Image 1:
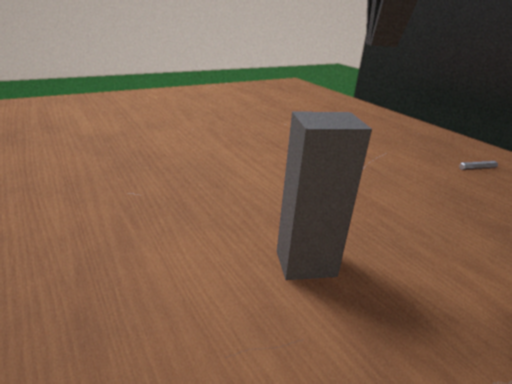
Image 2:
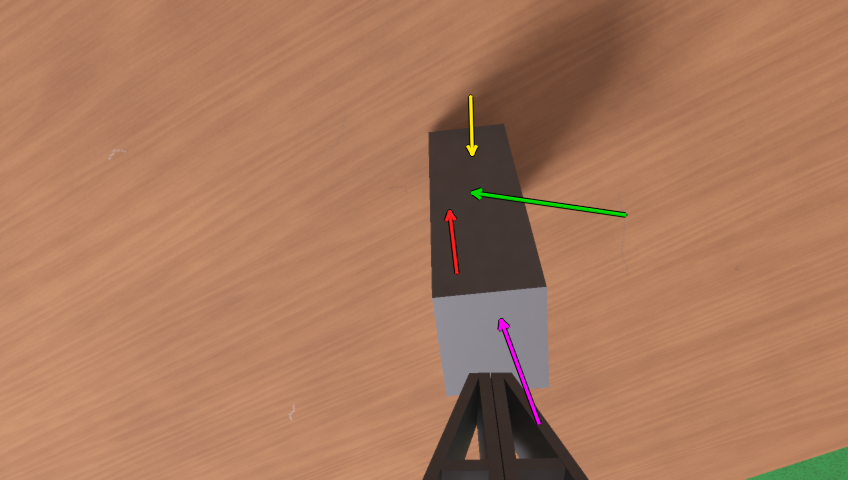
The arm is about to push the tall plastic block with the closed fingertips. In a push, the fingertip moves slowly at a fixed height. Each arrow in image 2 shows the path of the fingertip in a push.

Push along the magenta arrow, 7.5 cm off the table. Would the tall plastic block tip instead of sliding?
Yes.
